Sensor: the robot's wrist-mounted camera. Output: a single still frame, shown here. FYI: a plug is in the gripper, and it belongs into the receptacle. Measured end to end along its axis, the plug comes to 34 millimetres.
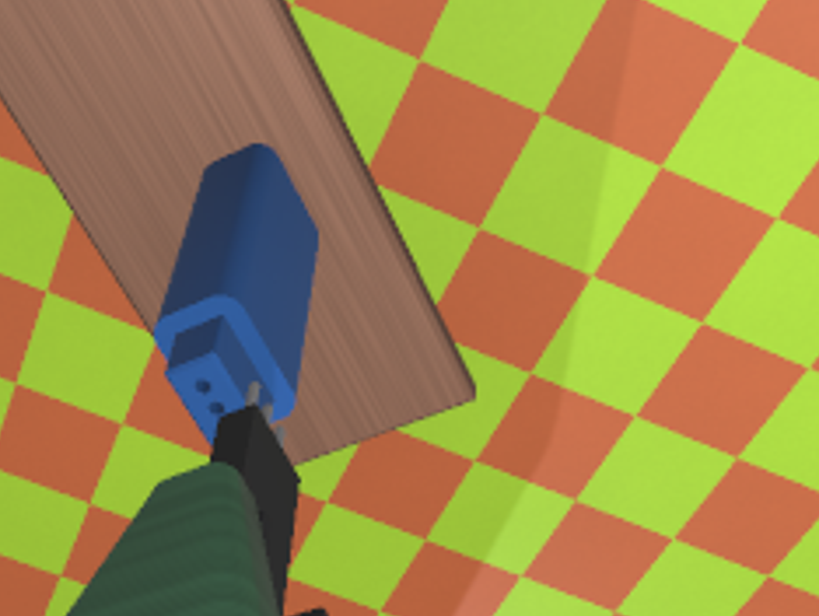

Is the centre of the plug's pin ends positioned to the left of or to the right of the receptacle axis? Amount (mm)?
4 mm right

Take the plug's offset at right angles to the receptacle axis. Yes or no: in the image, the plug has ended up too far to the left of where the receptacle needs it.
No

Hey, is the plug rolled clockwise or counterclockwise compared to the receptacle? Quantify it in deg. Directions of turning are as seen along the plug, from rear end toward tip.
1.0° clockwise

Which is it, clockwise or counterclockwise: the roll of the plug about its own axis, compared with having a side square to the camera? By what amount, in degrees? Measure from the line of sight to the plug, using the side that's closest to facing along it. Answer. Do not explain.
34.9° counterclockwise

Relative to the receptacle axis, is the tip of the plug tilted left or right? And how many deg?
0.0°
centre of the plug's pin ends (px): (267, 408)
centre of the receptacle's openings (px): (216, 409)
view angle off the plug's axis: 34.0°
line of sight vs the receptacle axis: 34.5°
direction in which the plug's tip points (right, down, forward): [0.11, -0.64, 0.76]
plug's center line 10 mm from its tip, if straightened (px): (255, 474)
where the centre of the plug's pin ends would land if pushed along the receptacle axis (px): (267, 407)
